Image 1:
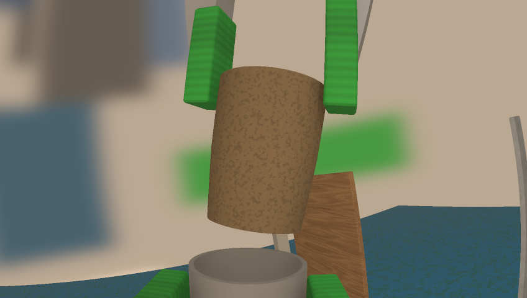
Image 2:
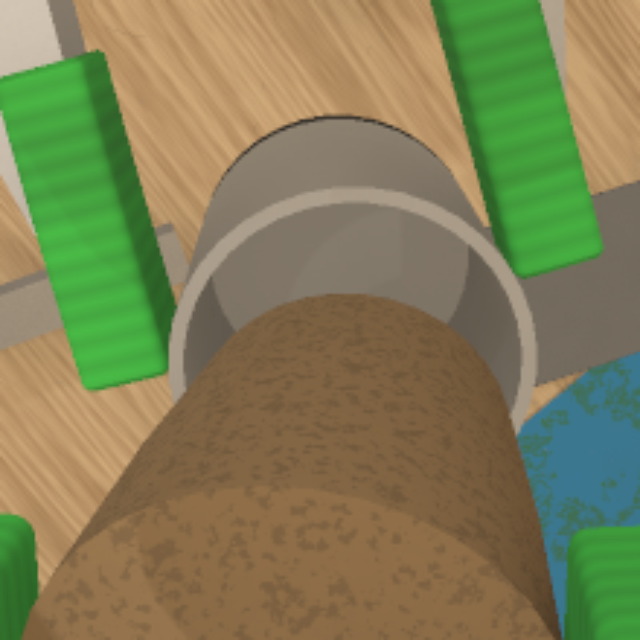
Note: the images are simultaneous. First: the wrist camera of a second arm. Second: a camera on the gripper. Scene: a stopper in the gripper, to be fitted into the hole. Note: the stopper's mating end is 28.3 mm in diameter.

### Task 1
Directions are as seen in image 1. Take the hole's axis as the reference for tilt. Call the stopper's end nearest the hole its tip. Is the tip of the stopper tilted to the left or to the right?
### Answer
The tip is tilted to the left.
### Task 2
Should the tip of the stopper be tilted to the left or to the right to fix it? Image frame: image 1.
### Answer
The tip should be tilted to the right.
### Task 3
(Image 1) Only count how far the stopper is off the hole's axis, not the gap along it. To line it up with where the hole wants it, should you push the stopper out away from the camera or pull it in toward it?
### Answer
Pull in
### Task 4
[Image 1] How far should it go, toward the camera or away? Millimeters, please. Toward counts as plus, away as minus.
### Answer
+3 mm
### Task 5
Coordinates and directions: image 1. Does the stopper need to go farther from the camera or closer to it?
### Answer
Closer to the camera, by 3 mm.
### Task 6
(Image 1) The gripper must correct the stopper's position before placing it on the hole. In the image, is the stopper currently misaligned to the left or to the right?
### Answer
To the right
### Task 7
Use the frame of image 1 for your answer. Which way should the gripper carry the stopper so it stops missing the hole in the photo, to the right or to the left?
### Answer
It should carry it to the left.
